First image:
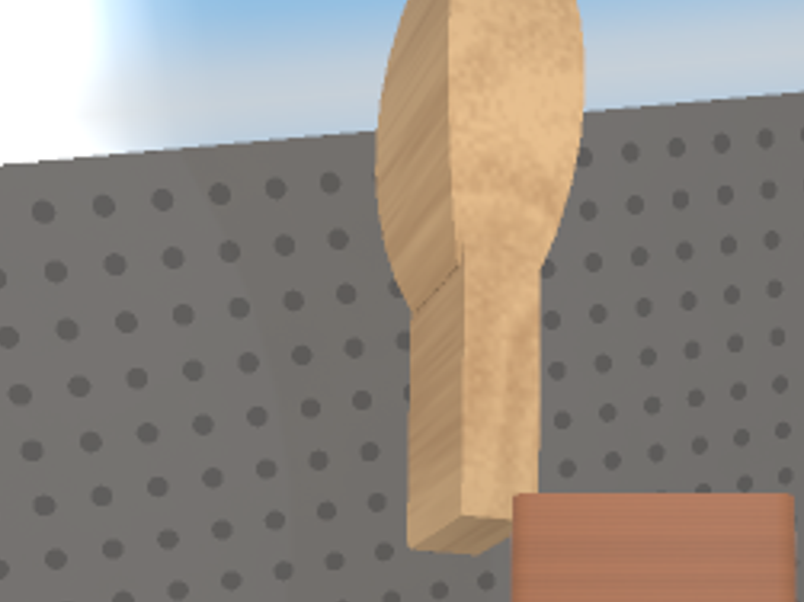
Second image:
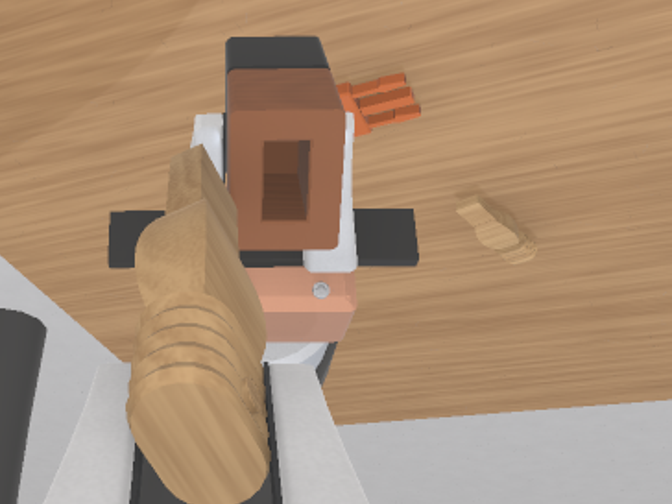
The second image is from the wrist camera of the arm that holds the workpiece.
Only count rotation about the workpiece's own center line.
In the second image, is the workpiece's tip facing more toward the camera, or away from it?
away
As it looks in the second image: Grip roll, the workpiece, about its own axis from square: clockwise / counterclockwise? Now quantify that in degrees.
counterclockwise, 26°
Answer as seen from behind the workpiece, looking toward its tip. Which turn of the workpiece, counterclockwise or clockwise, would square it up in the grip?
clockwise
